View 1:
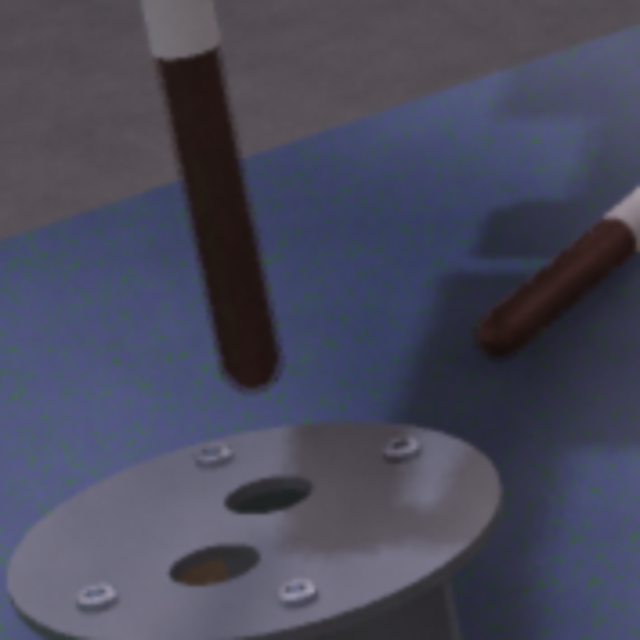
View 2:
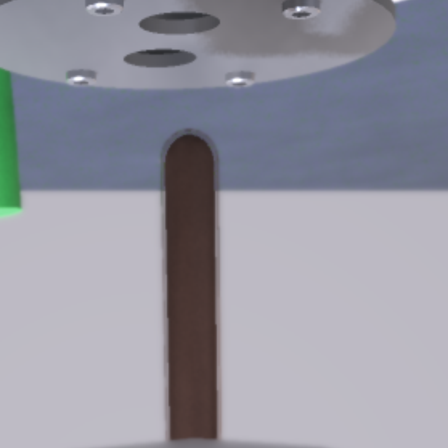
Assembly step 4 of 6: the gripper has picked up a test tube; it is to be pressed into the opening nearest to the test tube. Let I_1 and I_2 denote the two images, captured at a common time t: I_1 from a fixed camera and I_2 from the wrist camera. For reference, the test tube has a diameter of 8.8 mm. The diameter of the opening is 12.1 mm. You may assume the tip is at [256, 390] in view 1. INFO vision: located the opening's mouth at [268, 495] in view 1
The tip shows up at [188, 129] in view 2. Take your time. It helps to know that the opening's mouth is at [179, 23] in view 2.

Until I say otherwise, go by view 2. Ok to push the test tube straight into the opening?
Yes. It's lined up and straight, so guide it straight in.
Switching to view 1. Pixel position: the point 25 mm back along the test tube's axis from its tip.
[221, 220]
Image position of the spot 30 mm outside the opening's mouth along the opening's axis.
[227, 293]
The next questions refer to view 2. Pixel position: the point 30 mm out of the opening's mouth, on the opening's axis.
[183, 231]
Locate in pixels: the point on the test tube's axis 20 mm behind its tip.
[191, 266]
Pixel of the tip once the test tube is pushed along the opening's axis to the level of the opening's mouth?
[187, 22]
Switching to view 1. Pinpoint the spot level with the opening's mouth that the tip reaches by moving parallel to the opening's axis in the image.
[277, 492]
